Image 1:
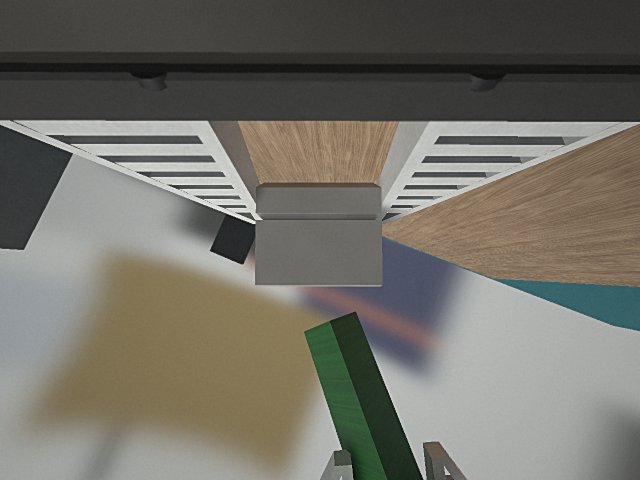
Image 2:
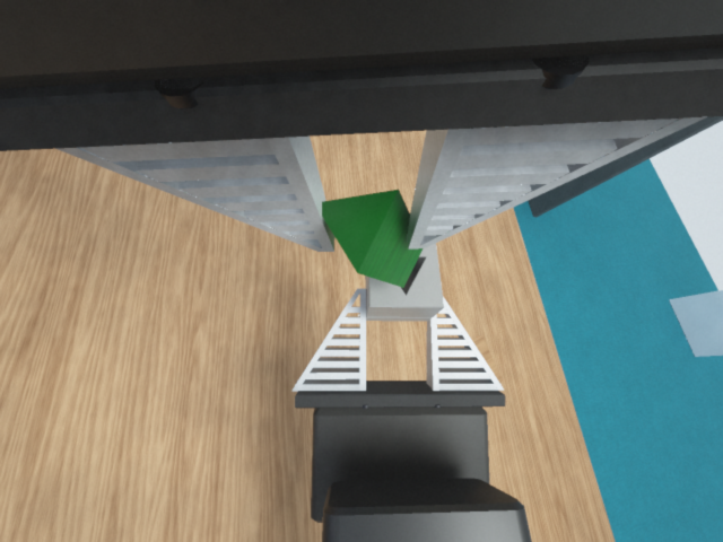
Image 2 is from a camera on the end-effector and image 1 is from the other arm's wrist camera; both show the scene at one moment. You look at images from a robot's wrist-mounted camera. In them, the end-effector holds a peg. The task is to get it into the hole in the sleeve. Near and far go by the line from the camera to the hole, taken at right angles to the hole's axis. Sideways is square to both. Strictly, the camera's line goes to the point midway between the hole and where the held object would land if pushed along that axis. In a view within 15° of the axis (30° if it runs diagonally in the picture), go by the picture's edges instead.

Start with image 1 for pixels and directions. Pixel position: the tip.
(329, 321)

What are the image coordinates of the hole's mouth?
(318, 278)

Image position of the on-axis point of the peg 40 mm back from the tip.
(383, 467)

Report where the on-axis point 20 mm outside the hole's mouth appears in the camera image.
(318, 339)

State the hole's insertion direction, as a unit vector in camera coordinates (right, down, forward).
[0.00, -1.00, 0.05]

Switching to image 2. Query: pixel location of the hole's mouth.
(404, 268)

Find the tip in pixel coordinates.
(402, 261)

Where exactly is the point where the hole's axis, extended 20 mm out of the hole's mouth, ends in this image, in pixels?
(413, 248)

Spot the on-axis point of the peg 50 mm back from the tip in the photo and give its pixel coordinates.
(368, 232)

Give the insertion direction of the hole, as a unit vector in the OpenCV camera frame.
[-0.05, 0.40, 0.92]

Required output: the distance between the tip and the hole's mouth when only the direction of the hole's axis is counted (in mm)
13 mm

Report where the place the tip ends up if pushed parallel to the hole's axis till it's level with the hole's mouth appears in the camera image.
(396, 273)

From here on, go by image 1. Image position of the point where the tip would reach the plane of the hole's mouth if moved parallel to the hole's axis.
(329, 279)

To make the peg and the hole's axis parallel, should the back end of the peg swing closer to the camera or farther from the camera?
farther

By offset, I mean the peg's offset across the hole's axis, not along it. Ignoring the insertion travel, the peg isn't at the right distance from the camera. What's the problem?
It's too close to the camera.

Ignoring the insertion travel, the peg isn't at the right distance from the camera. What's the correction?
Move it farther from the camera.

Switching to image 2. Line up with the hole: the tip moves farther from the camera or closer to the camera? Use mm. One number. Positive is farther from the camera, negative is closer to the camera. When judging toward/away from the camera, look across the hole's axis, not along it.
4

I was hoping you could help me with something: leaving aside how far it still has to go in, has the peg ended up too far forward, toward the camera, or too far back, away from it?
forward

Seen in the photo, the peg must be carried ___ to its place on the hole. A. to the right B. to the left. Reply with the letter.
A
